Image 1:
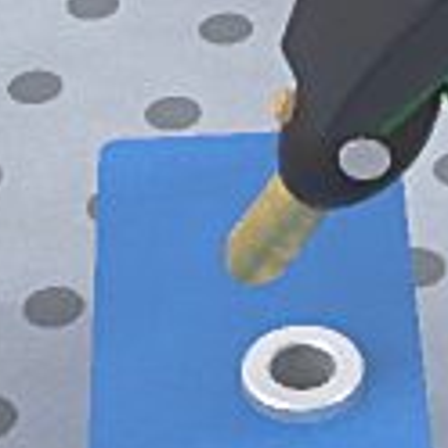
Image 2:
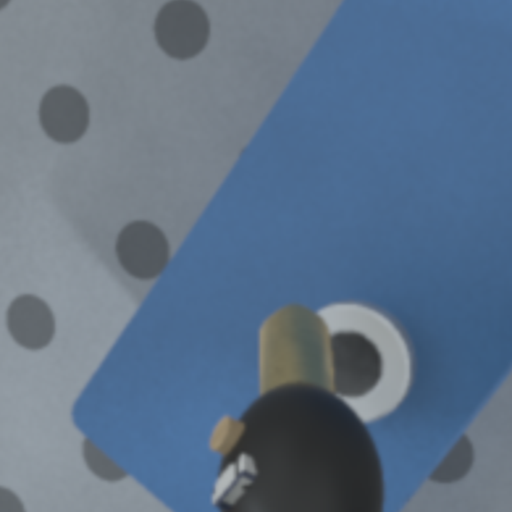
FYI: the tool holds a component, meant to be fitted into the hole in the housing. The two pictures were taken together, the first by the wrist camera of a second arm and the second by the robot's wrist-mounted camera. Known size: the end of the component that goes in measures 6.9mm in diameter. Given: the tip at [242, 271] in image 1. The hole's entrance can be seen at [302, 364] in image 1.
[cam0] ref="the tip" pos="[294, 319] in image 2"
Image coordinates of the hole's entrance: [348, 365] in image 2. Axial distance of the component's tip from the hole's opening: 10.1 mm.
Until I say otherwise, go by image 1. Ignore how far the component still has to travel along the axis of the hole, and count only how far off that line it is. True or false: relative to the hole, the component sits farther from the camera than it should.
True
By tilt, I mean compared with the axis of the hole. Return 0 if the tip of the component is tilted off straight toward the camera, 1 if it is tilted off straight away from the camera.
1
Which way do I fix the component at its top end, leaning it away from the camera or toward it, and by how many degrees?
Away from the camera, 6.8°
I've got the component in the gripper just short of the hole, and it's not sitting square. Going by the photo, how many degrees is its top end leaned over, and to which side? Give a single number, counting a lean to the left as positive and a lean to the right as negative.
-29.9°
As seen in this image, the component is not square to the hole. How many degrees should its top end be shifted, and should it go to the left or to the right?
29.9 degrees, to the left
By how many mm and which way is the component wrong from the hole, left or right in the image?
6 mm left
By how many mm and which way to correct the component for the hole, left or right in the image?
6 mm right
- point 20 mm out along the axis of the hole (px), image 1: [296, 226]
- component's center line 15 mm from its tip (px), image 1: [309, 183]
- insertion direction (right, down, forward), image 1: [0.03, 0.67, 0.74]
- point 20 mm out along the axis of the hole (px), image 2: [279, 416]
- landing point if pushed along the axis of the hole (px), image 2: [328, 299]
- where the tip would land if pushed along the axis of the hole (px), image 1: [247, 339]
